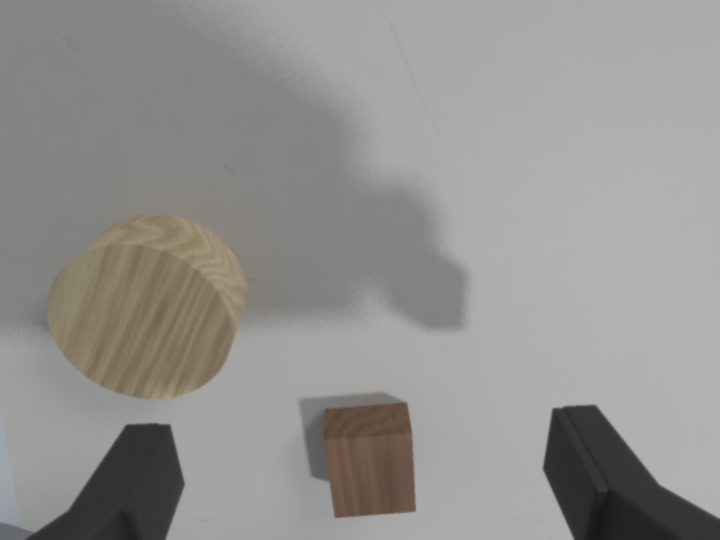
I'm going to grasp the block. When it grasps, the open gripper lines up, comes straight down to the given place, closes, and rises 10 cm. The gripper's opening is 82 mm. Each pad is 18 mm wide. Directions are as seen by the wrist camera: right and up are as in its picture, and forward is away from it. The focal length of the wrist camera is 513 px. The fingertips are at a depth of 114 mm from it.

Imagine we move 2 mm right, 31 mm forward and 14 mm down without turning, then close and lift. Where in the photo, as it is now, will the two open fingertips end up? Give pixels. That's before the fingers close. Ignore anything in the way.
(225, 463) and (513, 451)

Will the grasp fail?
Yes
